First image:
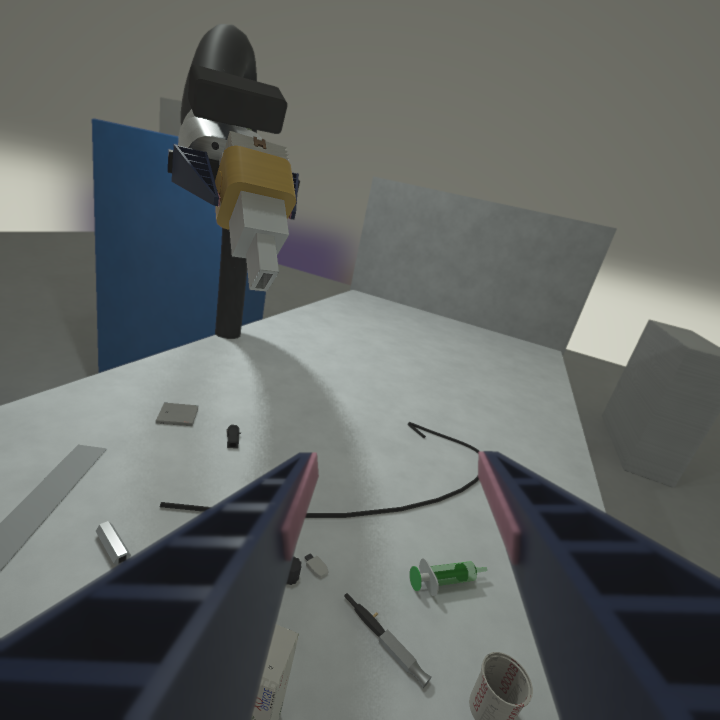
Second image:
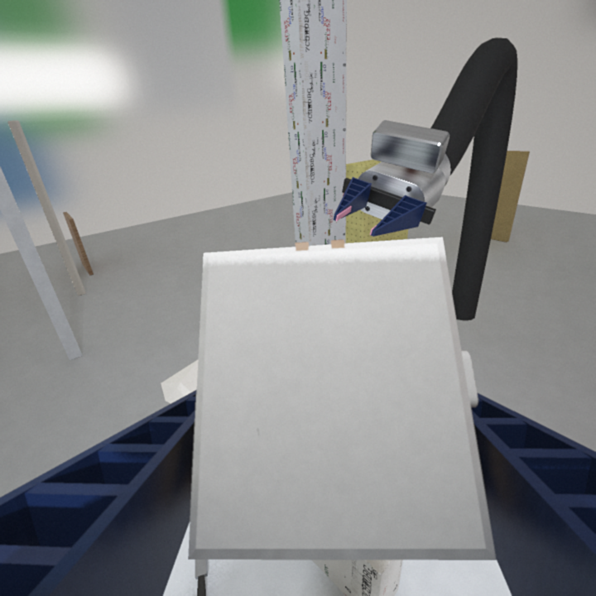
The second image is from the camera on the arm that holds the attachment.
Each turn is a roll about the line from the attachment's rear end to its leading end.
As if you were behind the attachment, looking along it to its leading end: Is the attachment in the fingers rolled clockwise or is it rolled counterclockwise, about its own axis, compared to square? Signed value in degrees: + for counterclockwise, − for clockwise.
2

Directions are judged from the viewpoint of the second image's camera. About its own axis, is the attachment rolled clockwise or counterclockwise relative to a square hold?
counterclockwise
